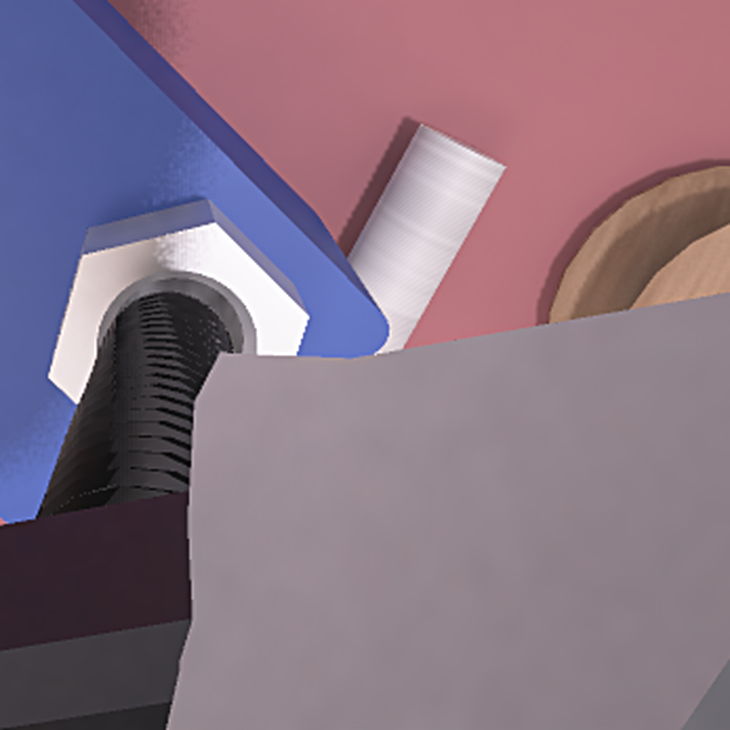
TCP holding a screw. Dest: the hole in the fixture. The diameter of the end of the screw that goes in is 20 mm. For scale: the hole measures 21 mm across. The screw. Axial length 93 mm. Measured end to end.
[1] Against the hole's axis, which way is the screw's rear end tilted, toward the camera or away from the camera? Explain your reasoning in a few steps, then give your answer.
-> If it were straight, the screw would be seen about 26° from end-on
It's seen about 17° from end-on
Its rear end leans 26 - 17 = 9° toward the camera, so its tip points away from the camera
Answer: toward

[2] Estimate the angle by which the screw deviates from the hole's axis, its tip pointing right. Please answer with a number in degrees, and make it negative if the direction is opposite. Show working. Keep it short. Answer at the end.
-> Tip at [168, 354]
50 mm back along its center line: [147, 522]
If it were straight, that would be at [183, 602]
The difference has a component of 30.0 px left
At about 10.85 px/mm, that's 30.0 / 10.85 = 2.8 mm
Its rear end leans asin(2.8 / 50) = 3° that way, so its tip points right
Answer: 3

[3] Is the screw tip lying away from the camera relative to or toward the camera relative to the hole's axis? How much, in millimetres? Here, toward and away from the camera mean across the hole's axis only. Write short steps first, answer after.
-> Tip at [168, 354], hole at [177, 347]
Gap along the axis ≈ 4.5 mm
Pushed straight in, it lands at [167, 341]
Its miss has a component of 6.6 px toward the camera
Scale that way ≈ 6.05 px/mm
Offset = 6.6 / 6.05 = 1.1 mm
Answer: toward, 1.1 mm
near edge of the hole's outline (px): [172, 283]
